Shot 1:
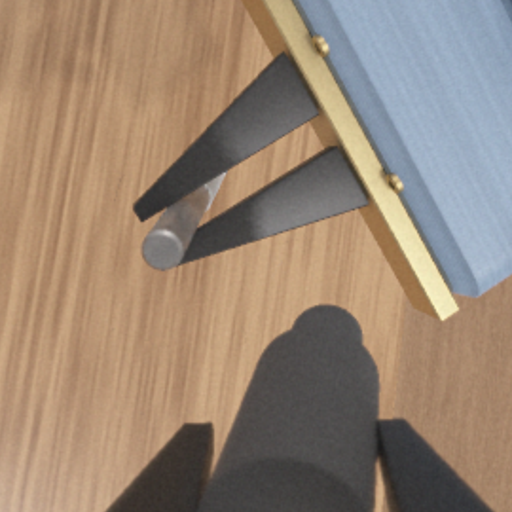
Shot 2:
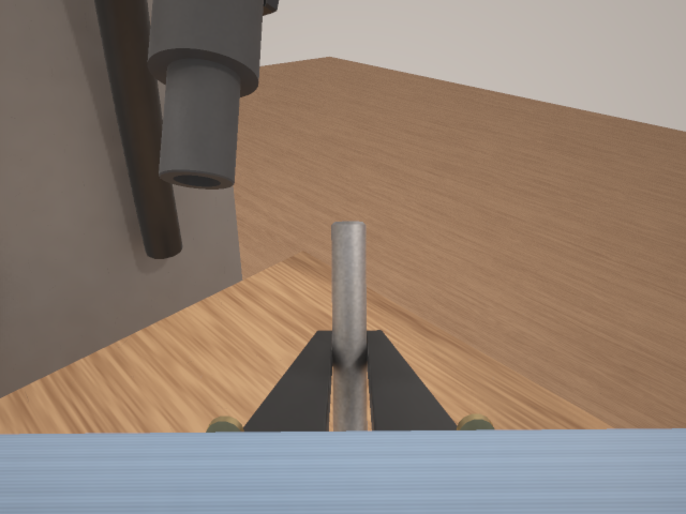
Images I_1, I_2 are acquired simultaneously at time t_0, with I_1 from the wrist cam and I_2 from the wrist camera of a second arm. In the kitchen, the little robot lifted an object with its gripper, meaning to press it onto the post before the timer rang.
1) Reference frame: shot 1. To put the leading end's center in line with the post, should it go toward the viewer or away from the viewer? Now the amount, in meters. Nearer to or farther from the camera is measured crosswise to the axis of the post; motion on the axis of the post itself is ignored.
toward, 0.009 m
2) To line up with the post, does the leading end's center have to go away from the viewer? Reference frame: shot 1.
no
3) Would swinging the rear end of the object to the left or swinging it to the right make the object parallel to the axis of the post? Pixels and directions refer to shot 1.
right
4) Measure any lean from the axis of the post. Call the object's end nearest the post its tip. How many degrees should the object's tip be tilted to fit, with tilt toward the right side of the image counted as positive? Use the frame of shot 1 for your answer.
-7°
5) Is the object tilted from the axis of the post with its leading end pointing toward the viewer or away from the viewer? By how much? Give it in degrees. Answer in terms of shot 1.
toward, 2°
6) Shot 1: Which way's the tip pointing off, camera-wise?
Toward the camera.
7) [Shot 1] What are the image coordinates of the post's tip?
[161, 251]
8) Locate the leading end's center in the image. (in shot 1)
[326, 338]
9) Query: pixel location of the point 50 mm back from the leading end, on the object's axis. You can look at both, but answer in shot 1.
[297, 474]
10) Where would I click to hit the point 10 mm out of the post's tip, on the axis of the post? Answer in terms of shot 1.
[153, 264]
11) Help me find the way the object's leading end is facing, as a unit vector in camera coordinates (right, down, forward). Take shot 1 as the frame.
[0.09, -0.30, 0.95]
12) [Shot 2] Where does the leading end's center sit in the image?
[197, 181]
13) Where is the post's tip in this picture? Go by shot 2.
[348, 222]
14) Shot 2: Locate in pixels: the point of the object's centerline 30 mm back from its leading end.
[207, 32]
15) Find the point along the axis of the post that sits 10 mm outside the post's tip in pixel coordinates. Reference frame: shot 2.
[348, 179]
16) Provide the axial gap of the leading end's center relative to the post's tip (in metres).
0.007 m
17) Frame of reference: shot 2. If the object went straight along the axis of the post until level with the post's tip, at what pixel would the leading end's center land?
[197, 217]
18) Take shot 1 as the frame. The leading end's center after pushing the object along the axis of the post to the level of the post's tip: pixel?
[325, 326]
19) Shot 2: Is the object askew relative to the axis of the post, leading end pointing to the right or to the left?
left
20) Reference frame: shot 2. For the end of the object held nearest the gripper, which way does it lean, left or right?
right
